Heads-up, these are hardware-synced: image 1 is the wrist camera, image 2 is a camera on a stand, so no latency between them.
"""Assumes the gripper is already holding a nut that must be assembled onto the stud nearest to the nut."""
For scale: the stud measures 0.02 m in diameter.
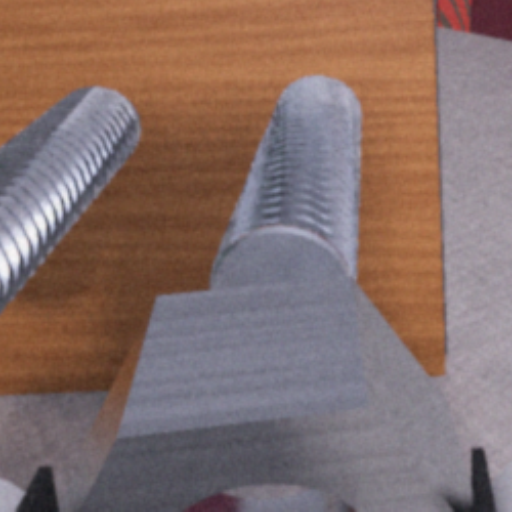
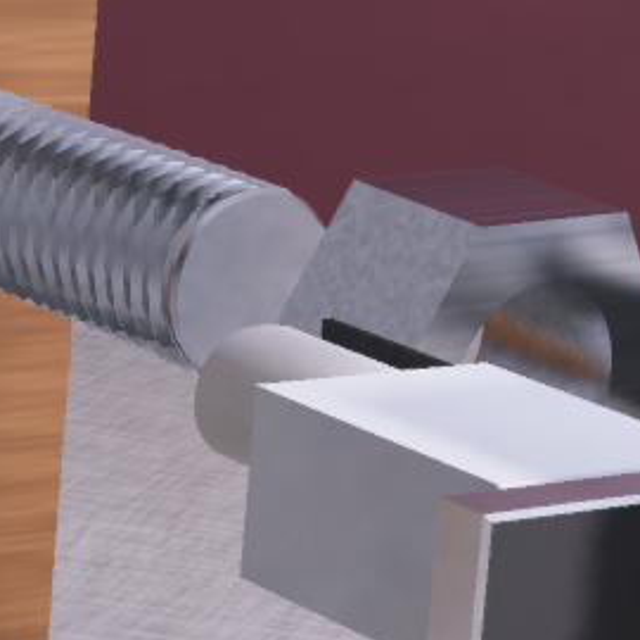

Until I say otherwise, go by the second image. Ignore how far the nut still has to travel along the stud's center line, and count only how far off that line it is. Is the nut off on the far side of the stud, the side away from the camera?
Yes

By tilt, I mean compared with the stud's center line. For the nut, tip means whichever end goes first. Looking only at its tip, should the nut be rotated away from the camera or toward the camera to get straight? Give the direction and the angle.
Away from the camera, 7°

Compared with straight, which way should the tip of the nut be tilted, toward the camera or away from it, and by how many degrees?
Away from the camera, 7°
